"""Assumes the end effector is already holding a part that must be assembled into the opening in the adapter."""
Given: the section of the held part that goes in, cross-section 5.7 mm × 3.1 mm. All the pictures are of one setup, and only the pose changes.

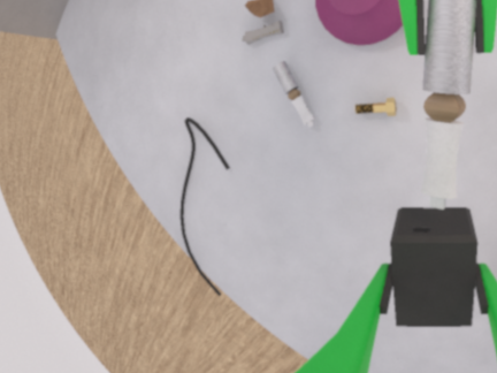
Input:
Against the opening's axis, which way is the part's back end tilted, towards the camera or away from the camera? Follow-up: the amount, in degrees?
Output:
towards, 1°
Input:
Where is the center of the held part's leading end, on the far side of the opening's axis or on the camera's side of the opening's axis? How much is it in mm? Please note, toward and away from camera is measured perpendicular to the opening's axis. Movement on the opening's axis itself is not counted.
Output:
far side, 0.2 mm
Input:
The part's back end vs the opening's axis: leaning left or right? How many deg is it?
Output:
right, 4°
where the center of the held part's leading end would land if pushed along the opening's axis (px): [437, 229]

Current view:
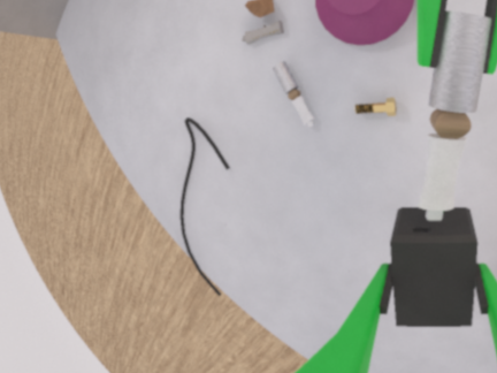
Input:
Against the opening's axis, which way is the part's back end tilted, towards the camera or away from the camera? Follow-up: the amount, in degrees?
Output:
towards, 3°
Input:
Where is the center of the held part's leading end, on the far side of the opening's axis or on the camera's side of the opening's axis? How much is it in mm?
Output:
far side, 0.1 mm
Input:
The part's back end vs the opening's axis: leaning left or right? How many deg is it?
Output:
right, 8°
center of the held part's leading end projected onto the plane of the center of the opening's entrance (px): [433, 229]

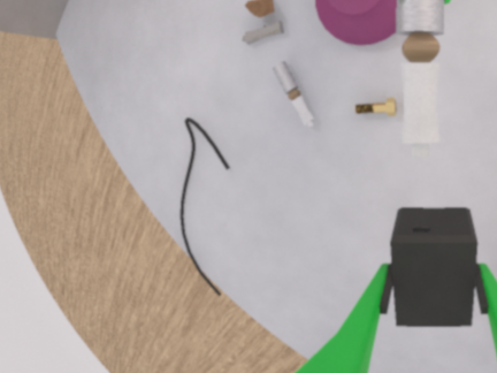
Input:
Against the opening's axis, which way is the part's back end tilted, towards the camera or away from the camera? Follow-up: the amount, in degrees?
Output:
away, 4°
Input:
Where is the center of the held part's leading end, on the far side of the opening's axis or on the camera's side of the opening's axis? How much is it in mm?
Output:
camera's side, 0.3 mm
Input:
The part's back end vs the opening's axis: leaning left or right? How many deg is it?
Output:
0°
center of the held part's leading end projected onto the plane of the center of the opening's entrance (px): [421, 229]

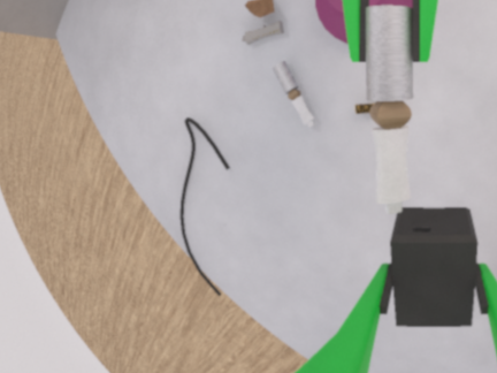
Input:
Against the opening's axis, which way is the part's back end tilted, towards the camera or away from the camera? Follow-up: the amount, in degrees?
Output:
0°
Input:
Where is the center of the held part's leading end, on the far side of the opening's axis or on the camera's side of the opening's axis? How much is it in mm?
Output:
far side, 1.9 mm
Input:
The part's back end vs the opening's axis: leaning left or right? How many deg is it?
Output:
0°
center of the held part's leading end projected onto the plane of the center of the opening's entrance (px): [394, 227]

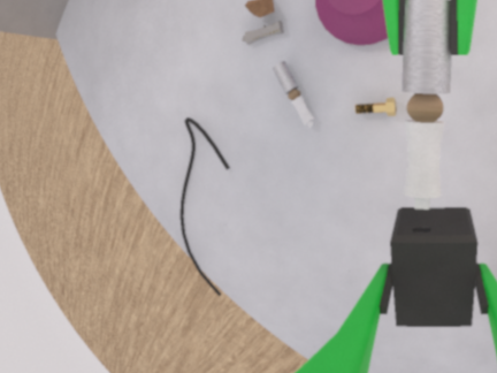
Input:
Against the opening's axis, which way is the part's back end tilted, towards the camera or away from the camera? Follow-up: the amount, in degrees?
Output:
away, 1°
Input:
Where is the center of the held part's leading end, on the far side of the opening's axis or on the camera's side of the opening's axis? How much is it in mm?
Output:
far side, 0.1 mm
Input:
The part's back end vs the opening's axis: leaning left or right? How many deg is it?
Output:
right, 2°
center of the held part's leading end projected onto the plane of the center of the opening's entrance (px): [422, 229]

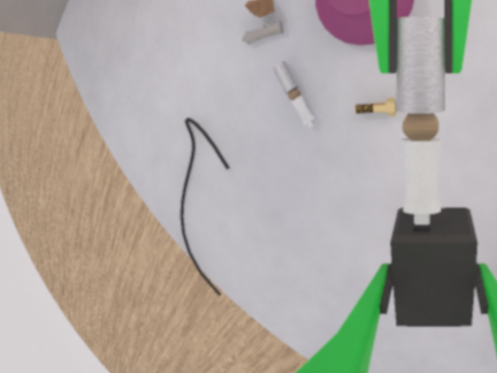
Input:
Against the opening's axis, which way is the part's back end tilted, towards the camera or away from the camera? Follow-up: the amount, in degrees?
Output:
0°
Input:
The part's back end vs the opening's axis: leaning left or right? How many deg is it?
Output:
0°
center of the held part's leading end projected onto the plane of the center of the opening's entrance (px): [422, 229]

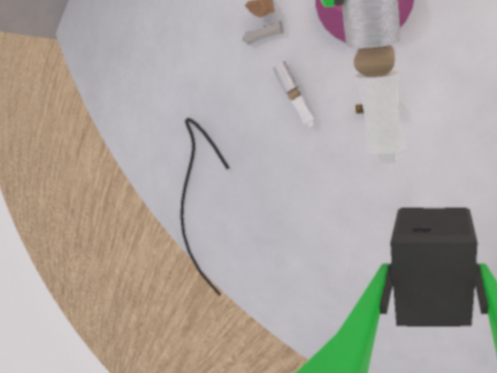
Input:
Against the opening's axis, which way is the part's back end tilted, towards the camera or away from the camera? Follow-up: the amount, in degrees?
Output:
towards, 16°
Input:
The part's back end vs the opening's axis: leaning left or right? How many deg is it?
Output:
left, 4°
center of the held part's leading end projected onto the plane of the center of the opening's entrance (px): [390, 229]

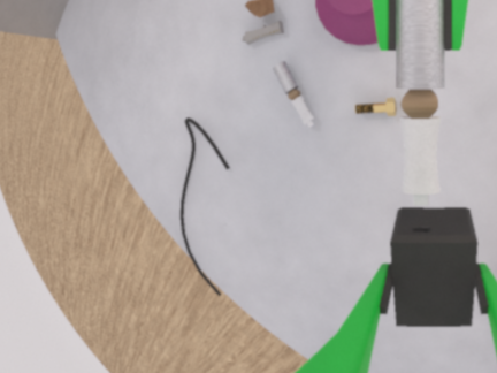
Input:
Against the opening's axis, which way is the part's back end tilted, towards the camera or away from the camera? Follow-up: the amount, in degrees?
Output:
0°
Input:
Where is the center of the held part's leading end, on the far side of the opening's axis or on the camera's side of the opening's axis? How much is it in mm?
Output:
0.0 mm
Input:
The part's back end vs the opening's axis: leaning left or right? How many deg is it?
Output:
0°
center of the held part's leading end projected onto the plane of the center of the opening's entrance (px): [421, 229]
